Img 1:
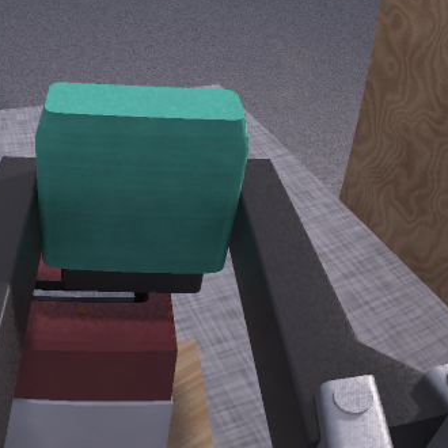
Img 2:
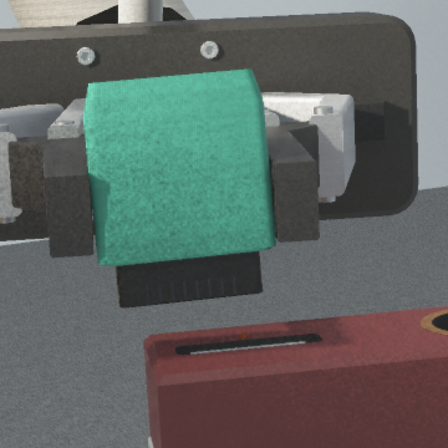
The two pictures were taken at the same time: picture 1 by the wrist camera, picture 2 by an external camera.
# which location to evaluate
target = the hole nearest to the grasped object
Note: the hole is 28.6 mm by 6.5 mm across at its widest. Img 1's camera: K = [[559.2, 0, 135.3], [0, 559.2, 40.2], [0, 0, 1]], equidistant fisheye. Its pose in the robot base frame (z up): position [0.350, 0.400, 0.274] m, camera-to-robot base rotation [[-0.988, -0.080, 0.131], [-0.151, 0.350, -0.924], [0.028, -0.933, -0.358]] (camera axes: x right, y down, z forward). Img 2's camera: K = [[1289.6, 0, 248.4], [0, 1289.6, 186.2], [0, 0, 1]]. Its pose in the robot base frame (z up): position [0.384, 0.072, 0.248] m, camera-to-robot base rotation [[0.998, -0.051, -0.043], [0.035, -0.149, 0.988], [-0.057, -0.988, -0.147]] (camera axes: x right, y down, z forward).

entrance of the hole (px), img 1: (83, 291)
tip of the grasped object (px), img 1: (131, 281)
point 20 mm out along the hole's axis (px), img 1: (81, 224)
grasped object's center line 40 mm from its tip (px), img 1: (143, 120)
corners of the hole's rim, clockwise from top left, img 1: (21, 279), (147, 281), (149, 302), (17, 300)
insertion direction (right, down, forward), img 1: [-0.03, 0.93, 0.36]
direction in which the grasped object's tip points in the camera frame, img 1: [-0.05, 0.91, 0.42]
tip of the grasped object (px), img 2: (191, 298)
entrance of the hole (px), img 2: (248, 344)
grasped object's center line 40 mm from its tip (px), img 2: (171, 95)
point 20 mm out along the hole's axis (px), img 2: (242, 243)
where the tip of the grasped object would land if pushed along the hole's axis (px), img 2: (193, 342)
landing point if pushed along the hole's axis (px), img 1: (130, 309)
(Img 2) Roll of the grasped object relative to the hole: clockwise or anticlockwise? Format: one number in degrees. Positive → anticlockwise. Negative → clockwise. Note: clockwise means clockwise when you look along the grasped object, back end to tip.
-2
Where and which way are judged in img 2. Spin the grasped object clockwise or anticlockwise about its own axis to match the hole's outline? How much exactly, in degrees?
anticlockwise, 2°
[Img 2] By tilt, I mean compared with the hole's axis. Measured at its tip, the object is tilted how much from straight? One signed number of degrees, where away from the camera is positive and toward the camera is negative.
-4°
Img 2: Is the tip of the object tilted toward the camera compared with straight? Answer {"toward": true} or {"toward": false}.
{"toward": true}
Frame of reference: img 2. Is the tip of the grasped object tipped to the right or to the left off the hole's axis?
right
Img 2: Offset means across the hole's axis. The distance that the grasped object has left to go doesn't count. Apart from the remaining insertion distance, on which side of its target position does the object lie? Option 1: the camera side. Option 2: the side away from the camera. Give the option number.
2
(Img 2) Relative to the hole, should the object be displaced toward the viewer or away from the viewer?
Toward the viewer
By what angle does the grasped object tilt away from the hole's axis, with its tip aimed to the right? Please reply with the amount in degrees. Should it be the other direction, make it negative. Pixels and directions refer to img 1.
-1
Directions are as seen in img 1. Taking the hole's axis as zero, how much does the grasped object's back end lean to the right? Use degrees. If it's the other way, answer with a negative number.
1
